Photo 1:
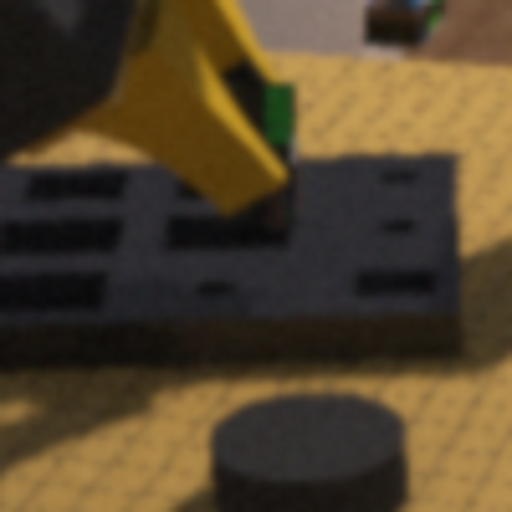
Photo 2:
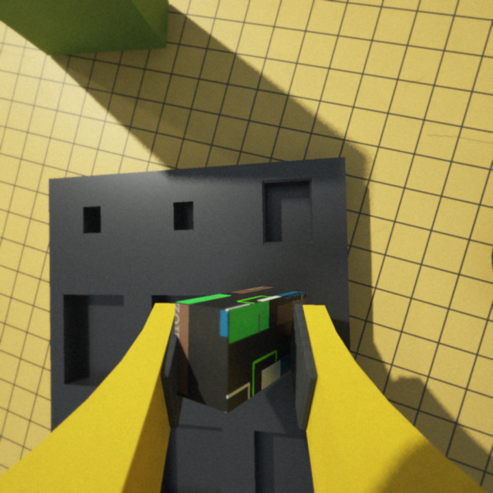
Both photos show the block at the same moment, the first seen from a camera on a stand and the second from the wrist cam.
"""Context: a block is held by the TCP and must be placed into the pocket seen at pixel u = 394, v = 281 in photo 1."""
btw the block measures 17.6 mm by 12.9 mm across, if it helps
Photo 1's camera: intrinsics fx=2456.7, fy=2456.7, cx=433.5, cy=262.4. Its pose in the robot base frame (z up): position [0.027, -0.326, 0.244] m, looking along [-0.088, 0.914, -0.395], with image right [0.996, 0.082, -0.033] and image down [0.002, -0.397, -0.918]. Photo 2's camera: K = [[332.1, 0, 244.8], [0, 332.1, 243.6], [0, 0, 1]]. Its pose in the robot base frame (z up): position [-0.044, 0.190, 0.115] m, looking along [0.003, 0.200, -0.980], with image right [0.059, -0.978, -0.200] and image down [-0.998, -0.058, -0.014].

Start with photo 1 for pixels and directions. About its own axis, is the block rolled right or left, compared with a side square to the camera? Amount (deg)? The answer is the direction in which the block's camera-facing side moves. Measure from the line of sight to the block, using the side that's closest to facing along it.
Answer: Hard to tell from this view: somewhere between 20 deg left and 12 deg right. I'd look again from closer, or from another side.
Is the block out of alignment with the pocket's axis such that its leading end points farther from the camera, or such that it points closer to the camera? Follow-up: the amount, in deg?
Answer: 22 deg closer
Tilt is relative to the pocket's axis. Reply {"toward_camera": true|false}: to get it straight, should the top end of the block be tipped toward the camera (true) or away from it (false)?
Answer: {"toward_camera": true}
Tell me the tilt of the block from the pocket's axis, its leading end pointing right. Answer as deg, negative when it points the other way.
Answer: -2
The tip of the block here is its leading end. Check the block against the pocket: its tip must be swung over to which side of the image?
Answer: Right
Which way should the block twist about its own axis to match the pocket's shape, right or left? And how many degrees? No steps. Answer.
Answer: 2 deg right
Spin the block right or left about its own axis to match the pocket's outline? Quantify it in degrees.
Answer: 2 deg right
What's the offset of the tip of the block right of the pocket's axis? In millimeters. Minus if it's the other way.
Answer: -30.7
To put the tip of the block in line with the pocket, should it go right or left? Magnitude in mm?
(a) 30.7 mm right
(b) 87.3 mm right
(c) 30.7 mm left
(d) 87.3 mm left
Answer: a
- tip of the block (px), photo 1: (259, 229)
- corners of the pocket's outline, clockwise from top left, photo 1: (355, 271), (433, 268), (433, 292), (353, 295)
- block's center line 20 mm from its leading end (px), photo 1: (257, 143)
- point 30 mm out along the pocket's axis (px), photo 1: (389, 162)
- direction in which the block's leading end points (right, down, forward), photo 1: [0.02, 1.00, 0.02]
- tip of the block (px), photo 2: (283, 321)
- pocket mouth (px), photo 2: (287, 211)
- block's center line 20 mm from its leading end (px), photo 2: (241, 337)
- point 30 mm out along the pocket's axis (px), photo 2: (276, 196)
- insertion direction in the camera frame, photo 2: [0.20, 0.01, 0.98]
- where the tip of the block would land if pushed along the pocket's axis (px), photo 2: (287, 311)
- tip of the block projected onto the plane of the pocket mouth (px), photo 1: (263, 285)
